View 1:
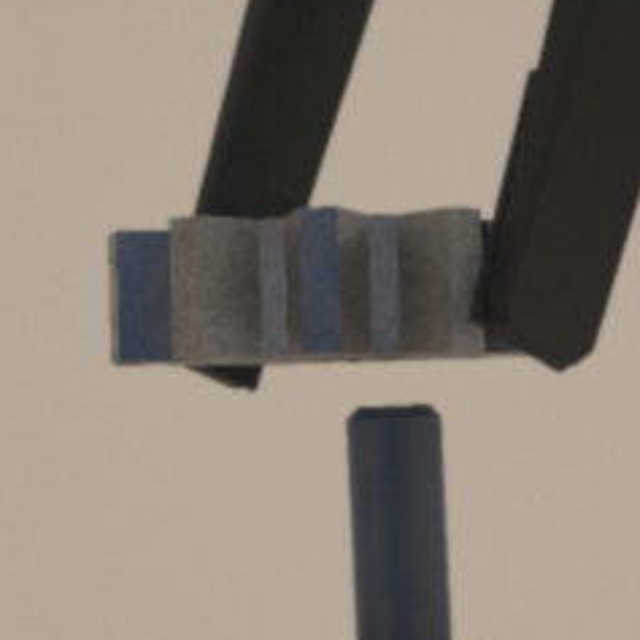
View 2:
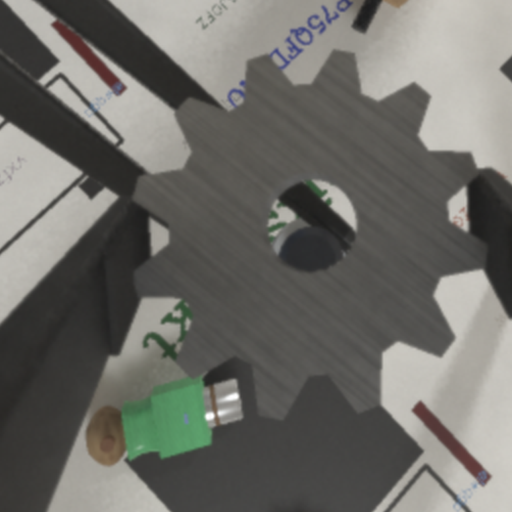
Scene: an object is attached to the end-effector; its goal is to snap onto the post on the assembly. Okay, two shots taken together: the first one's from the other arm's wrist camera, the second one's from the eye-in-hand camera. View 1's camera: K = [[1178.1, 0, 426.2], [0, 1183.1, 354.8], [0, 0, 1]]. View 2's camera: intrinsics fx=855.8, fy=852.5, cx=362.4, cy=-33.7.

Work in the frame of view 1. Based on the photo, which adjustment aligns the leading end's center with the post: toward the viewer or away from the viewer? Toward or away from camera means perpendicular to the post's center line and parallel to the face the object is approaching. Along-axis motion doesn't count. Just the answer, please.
Away
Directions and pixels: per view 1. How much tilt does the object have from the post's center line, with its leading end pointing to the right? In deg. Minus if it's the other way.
-1.1
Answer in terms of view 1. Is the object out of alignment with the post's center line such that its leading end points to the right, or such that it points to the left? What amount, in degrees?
Left, 1.1°
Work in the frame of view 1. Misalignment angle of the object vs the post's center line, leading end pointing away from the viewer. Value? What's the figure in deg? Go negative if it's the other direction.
+1.1
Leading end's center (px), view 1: (351, 359)
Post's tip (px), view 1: (393, 405)
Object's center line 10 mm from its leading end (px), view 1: (348, 242)
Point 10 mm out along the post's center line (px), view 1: (388, 292)
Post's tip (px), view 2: (310, 260)
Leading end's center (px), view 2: (312, 225)
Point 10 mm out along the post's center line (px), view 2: (310, 261)
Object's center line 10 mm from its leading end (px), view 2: (310, 222)
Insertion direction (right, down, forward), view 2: [-0.06, 0.32, 0.94]
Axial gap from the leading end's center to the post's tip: 4.2 mm
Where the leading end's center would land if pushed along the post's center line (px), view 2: (312, 226)
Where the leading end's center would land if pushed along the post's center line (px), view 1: (353, 407)
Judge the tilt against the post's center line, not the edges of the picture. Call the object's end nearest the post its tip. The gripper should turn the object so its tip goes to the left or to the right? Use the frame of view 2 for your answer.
So the tip goes to the left.
